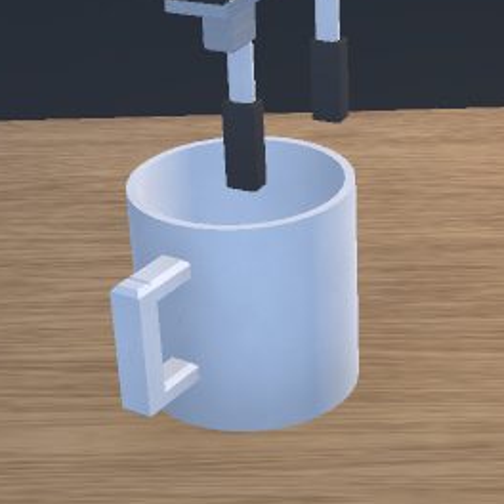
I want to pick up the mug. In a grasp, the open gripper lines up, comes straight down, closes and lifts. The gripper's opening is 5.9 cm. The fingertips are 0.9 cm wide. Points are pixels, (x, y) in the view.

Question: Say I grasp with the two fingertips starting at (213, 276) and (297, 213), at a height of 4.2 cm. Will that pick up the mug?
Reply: Yes
